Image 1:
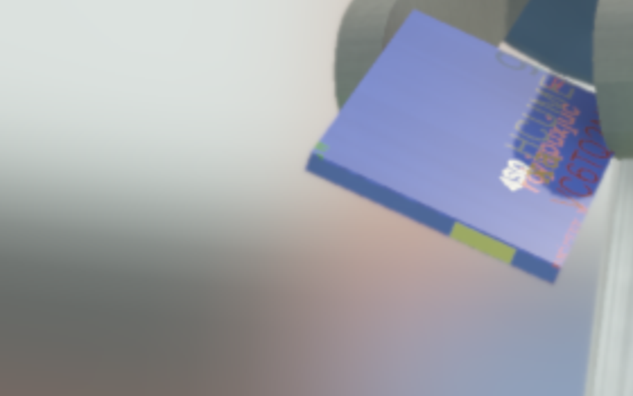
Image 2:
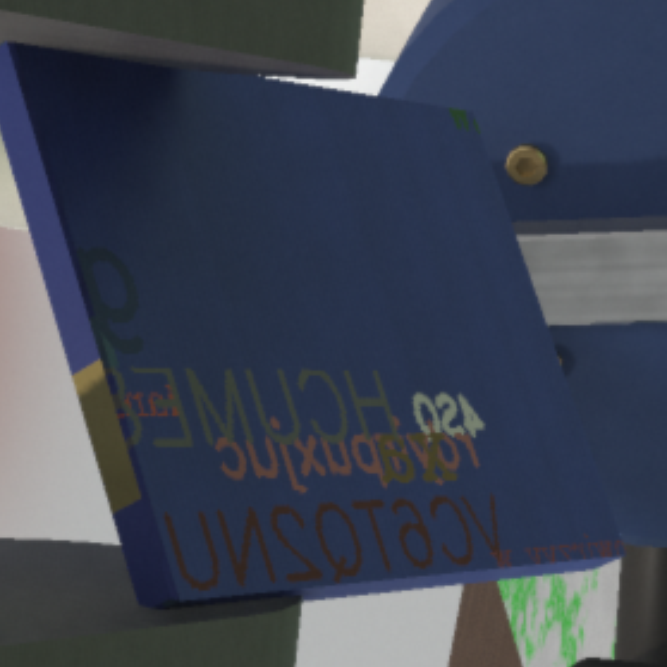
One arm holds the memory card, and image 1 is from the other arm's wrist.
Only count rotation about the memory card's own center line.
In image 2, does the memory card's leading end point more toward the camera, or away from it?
Away
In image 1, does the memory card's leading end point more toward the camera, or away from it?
Toward
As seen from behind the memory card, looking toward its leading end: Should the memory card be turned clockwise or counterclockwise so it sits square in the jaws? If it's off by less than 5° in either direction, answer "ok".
Clockwise
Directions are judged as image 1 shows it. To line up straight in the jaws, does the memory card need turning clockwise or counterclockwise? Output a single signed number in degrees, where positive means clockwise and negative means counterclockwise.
-30
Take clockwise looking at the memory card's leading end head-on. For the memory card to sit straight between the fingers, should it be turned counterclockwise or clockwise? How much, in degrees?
Counterclockwise, 30°
